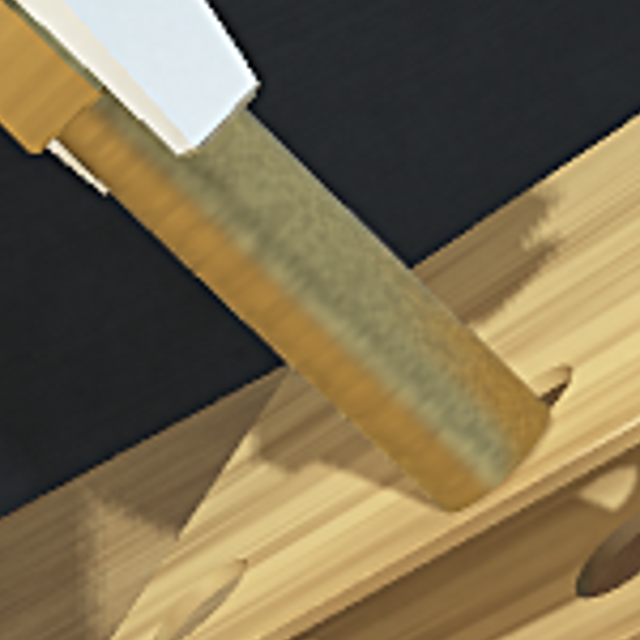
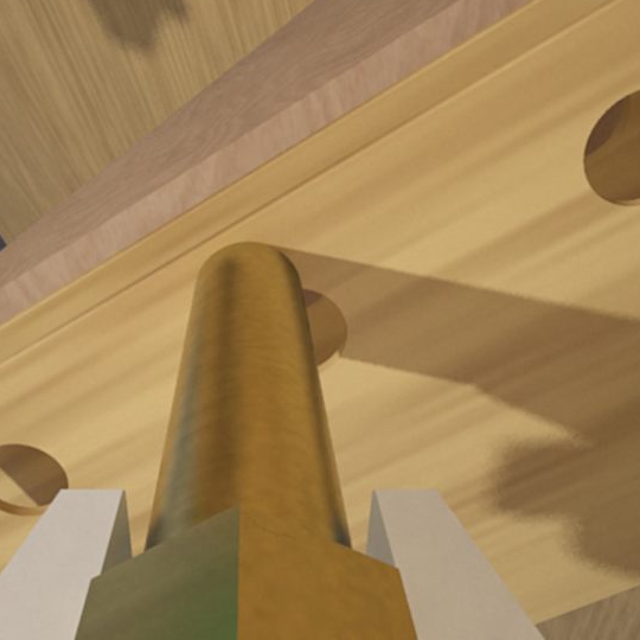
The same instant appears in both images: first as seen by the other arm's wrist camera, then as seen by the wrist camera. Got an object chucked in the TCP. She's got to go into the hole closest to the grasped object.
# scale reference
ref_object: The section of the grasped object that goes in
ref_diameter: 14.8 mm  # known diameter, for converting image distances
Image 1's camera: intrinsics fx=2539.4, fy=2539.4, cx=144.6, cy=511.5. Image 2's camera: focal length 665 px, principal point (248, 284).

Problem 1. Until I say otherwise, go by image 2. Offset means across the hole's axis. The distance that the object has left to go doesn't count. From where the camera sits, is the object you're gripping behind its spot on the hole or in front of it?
In front
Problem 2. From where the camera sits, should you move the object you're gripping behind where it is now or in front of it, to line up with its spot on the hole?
Behind
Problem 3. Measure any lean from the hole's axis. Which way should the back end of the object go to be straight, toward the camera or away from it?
Away from the camera, by 4°.
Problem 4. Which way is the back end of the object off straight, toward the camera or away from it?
Toward the camera, by 4°.
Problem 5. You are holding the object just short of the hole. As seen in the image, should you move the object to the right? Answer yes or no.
Yes
